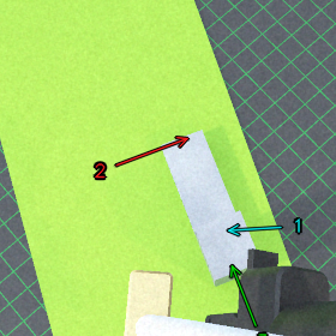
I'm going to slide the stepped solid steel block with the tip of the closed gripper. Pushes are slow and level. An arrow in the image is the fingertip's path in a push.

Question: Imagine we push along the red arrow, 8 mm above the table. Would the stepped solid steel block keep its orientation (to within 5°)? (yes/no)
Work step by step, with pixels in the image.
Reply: The push goes from (116, 165) to (187, 138).
In the image, it goes mostly right.
The center of mass is at (218, 229).
The push's line passes above the center of mass.
Pushing right, above the center of mass, turns it clockwise.
Answer: no
